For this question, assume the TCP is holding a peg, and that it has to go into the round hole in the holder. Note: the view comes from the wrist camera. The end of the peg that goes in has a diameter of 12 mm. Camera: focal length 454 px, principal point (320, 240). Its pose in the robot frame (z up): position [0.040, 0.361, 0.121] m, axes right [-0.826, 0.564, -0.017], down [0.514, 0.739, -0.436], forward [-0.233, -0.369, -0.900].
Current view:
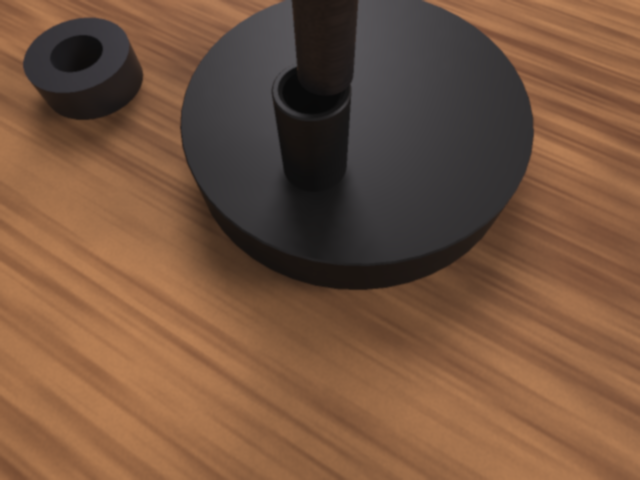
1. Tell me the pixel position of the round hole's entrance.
(311, 88)
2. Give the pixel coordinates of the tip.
(325, 74)
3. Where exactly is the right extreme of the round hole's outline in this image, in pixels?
(341, 87)
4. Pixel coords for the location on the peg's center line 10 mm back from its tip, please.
(325, 35)
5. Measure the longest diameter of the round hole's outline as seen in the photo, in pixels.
59
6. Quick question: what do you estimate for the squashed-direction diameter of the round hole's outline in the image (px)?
45
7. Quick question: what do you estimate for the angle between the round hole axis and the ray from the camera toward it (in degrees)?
44
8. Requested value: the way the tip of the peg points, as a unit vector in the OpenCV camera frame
[0.02, 0.44, 0.90]
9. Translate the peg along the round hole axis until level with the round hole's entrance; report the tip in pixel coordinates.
(325, 79)
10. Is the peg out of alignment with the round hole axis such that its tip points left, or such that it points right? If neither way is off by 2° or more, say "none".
none
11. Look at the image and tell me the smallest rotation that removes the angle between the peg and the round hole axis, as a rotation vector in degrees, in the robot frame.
[0, 0, 0]
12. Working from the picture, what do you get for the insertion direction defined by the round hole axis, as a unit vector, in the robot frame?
[0.00, 0.00, -1.00]
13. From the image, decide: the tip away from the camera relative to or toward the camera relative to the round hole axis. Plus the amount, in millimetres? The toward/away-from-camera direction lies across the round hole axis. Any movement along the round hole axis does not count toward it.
2.6 mm away
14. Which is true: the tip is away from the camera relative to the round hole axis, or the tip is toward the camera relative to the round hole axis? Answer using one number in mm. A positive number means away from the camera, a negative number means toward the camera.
2.6
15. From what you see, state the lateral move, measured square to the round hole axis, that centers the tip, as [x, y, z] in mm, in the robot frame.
[4.0, 0.4, 0.0]
